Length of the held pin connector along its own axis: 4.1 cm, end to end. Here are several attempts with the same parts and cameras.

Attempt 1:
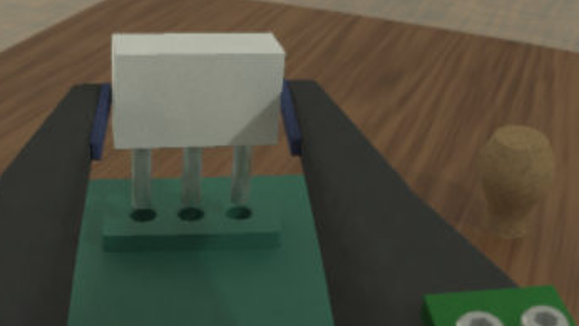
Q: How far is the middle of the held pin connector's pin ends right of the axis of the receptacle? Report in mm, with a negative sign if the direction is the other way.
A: 0.0
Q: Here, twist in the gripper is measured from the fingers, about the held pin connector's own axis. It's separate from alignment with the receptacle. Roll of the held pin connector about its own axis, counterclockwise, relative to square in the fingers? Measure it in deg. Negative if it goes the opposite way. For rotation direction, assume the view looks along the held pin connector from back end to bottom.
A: 7
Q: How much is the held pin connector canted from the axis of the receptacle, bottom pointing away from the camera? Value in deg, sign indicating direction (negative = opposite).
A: -1
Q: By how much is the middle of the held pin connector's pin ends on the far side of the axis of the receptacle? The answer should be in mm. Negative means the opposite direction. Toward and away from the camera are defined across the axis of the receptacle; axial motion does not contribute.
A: -5.0
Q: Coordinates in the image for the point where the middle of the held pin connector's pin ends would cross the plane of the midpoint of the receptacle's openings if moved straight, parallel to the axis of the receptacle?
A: [191, 222]

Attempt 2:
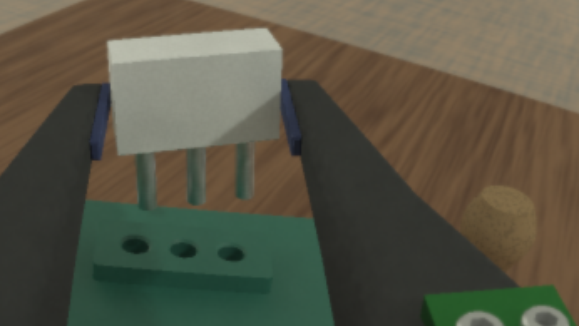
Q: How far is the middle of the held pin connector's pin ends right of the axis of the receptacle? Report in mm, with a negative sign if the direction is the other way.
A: 1.7
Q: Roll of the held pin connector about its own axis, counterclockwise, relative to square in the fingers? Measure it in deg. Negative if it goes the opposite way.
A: 9
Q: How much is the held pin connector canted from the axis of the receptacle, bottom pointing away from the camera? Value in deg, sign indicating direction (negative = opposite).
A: 1
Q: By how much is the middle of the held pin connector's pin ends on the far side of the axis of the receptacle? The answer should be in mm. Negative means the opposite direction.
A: 2.3
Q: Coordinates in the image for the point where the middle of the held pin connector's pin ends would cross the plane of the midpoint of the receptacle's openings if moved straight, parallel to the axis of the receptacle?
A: [191, 243]

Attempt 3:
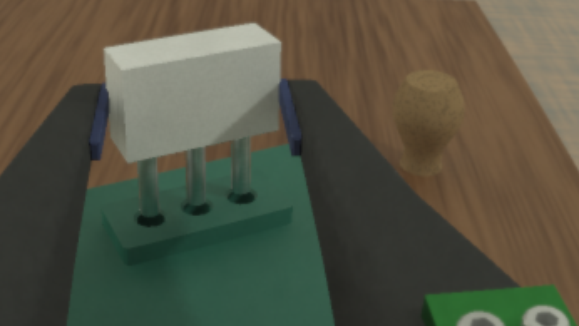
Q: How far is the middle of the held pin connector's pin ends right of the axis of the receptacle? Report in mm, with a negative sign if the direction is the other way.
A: -0.1
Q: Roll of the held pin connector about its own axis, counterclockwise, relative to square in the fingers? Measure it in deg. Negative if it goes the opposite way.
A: 22
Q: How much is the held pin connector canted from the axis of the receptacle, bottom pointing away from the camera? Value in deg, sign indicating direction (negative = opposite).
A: 0
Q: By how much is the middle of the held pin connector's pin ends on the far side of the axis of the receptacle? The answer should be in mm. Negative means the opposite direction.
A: 0.3
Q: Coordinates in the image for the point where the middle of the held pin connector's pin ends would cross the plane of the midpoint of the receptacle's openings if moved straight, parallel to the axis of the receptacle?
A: [196, 205]
